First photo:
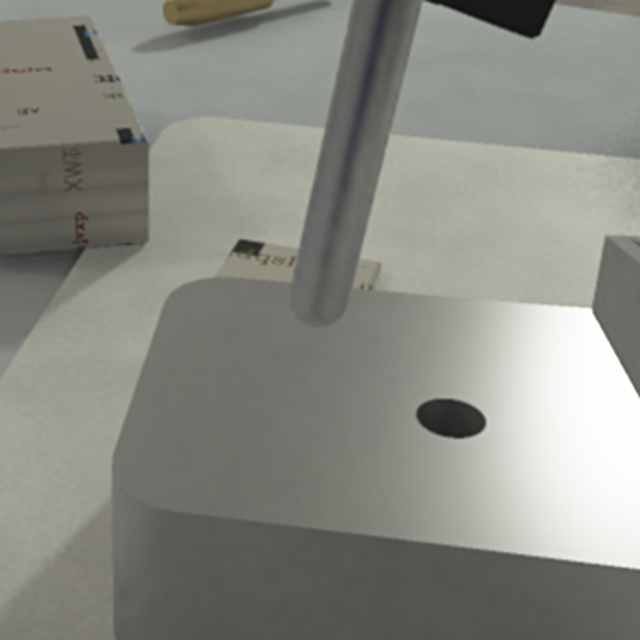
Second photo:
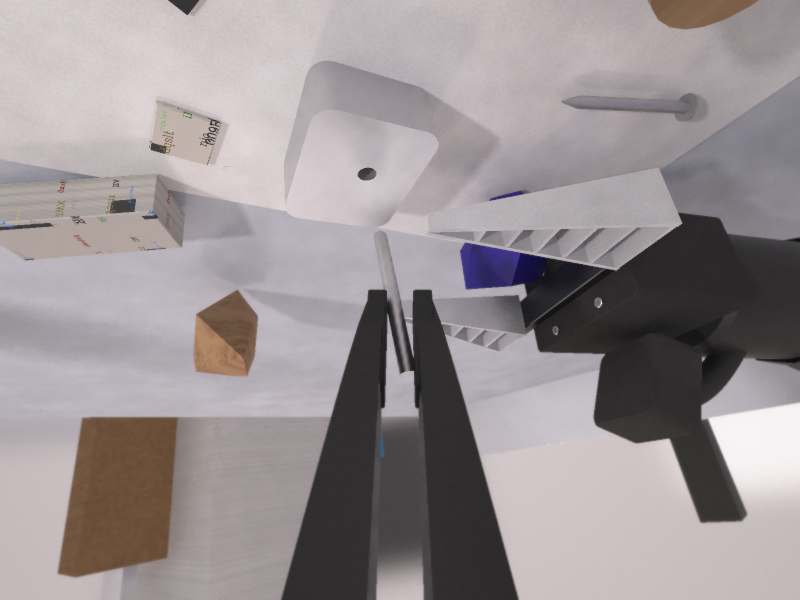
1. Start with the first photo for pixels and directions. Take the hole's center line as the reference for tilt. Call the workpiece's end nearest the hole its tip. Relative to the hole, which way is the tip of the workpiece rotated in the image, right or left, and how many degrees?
Left, 7 degrees
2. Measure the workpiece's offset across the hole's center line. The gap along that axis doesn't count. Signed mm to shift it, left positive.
-15.4 mm
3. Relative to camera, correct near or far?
Far
